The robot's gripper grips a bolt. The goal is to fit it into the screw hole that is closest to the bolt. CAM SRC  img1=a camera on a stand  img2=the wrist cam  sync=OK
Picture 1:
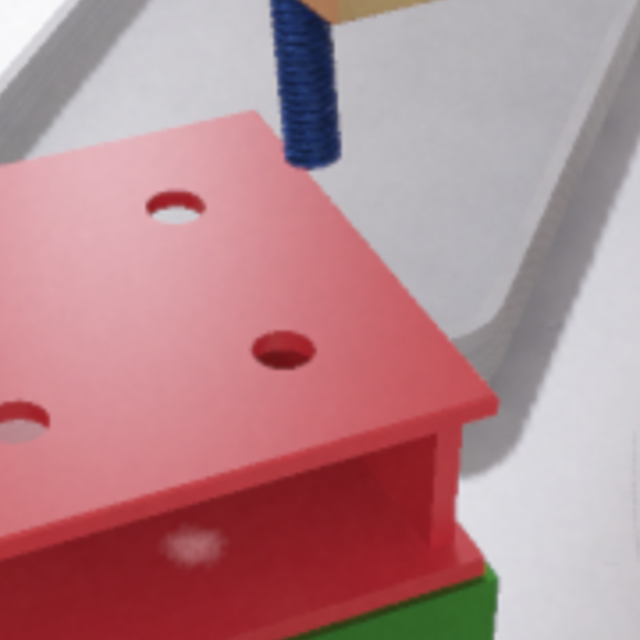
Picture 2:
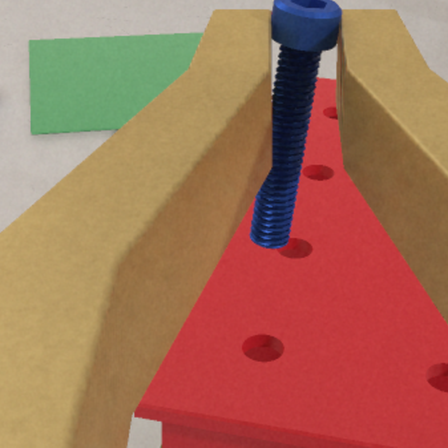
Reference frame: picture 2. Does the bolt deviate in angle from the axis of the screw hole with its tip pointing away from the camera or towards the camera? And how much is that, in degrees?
towards, 2°
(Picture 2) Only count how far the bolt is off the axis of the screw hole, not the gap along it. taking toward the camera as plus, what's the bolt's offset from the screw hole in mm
+3.3 mm
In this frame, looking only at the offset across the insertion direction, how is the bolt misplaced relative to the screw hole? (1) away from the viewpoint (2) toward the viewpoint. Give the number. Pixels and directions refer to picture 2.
2
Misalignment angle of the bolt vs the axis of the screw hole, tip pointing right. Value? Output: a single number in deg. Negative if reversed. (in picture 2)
-6
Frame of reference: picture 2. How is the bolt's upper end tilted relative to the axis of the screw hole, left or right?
right
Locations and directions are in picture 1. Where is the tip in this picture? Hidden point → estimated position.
(312, 156)
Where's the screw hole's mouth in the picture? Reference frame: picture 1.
(283, 350)
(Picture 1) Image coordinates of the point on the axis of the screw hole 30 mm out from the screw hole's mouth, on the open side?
(287, 102)
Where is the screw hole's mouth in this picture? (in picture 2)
(263, 347)
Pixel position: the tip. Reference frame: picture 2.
(268, 239)
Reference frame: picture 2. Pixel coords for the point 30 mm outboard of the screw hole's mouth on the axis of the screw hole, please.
(270, 184)
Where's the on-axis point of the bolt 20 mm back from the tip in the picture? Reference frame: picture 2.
(289, 116)
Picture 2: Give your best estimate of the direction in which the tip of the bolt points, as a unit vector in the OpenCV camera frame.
[-0.14, 0.91, 0.38]
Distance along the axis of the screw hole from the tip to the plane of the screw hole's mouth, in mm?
22.7 mm
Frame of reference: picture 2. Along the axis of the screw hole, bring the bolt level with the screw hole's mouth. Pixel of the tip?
(263, 361)
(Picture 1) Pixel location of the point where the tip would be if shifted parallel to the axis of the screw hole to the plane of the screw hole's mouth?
(308, 339)
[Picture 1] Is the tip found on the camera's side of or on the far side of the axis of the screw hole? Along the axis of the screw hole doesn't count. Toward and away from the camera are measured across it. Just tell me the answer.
far side
